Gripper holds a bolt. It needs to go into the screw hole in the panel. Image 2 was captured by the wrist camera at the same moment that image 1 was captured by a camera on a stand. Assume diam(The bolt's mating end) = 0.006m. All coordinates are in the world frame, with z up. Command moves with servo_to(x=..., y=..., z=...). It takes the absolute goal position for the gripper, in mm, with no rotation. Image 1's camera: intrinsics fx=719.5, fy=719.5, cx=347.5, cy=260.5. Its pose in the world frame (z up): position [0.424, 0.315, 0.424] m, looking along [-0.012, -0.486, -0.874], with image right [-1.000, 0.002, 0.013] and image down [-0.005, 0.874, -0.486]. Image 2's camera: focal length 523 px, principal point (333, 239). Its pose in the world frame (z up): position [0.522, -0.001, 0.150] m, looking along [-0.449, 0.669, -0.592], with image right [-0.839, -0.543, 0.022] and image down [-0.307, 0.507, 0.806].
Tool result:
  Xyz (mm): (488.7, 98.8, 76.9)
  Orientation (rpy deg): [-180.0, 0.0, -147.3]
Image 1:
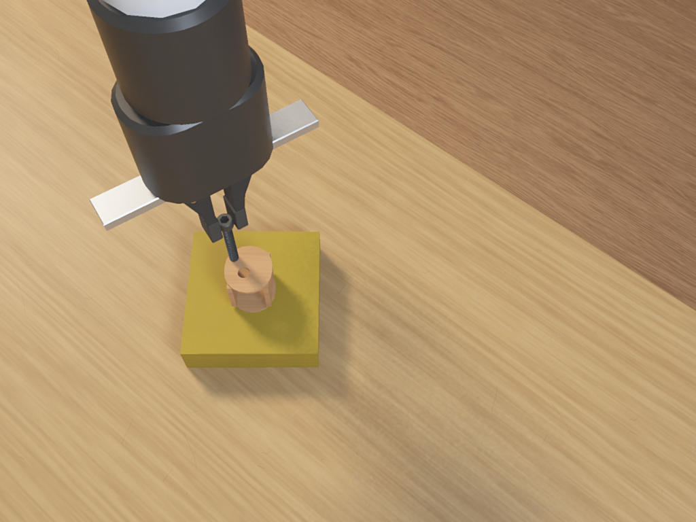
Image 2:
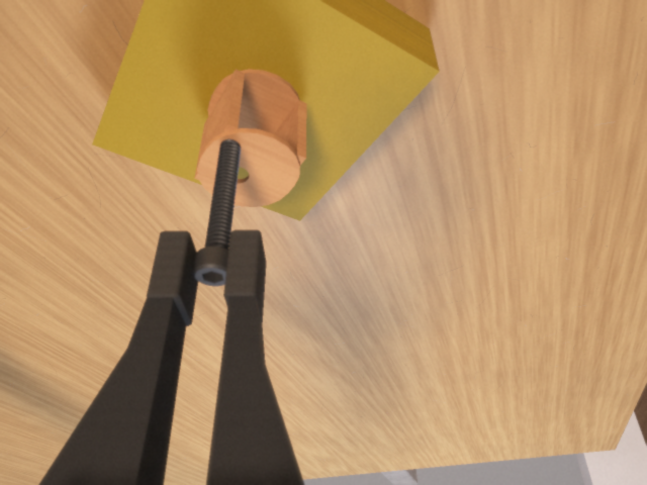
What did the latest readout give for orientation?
[-180.0, 0.0, -147.3]
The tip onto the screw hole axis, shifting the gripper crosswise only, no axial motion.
servo_to(x=482.3, y=108.8, z=76.9)
